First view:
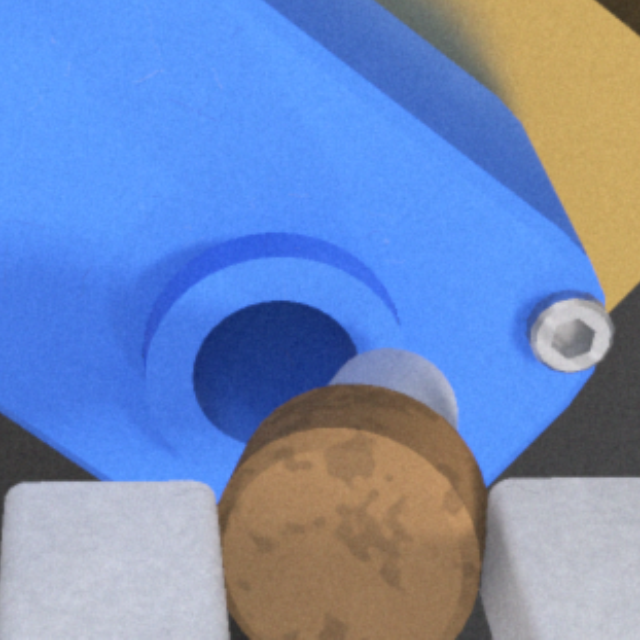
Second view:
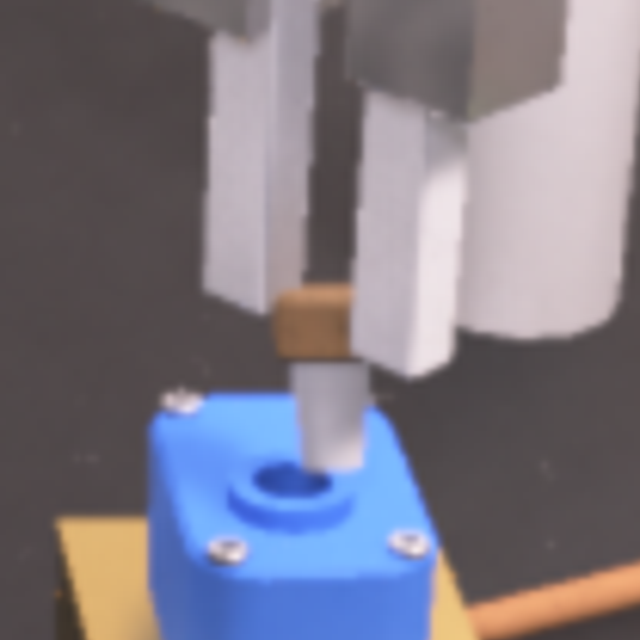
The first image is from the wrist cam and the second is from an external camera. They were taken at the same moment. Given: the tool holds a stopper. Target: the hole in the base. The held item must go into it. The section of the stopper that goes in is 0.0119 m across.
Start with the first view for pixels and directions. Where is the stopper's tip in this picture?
(391, 410)

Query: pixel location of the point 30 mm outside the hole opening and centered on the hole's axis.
(316, 621)

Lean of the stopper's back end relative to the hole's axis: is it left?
Yes

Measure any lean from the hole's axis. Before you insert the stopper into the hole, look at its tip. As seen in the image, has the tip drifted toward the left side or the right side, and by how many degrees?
The right side, 12 degrees

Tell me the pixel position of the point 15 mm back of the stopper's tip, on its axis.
(365, 490)

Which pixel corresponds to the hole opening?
(276, 375)

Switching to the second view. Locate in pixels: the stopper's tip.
(332, 466)

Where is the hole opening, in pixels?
(291, 481)

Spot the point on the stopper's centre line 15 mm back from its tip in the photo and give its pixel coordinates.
(330, 367)

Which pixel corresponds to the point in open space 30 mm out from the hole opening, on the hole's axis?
(301, 302)

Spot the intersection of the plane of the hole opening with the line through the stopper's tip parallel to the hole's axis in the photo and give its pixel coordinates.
(330, 498)

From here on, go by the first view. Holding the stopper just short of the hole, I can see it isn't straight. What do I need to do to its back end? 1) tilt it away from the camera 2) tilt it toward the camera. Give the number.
1

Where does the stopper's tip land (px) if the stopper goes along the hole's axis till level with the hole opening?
(381, 373)

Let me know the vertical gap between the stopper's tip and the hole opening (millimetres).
5.5
